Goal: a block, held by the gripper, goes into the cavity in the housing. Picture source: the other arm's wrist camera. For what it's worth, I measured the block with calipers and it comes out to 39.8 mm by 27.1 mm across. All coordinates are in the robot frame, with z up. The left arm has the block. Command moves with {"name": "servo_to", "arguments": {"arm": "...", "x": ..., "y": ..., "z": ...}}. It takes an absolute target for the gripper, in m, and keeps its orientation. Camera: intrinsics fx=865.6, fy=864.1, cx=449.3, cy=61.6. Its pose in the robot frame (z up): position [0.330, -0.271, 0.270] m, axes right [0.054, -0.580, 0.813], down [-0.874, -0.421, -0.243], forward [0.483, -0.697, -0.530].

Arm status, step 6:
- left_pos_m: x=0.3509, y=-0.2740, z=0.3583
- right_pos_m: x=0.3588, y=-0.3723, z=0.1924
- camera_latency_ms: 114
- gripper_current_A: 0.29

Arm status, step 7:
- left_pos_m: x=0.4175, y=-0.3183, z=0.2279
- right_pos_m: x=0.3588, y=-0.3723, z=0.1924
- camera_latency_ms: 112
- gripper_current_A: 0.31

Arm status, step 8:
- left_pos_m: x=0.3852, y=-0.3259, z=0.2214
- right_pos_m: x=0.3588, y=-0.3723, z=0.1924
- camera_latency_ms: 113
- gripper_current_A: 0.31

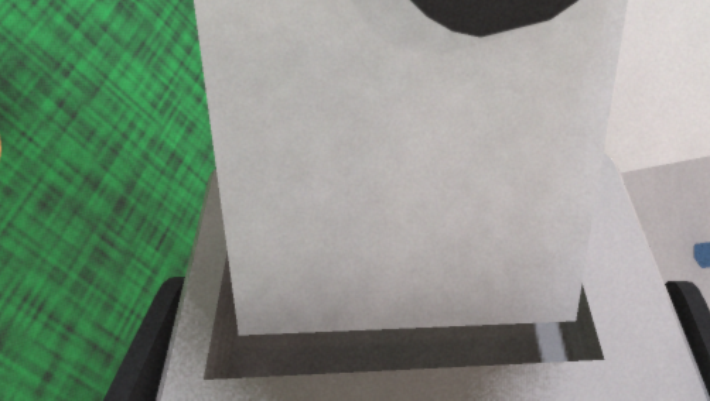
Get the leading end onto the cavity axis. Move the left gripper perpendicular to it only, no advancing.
{"name": "servo_to", "arguments": {"arm": "left", "x": 0.3850, "y": -0.3256, "z": 0.2211}}
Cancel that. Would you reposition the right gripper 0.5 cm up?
{"name": "servo_to", "arguments": {"arm": "right", "x": 0.3588, "y": -0.3723, "z": 0.1974}}
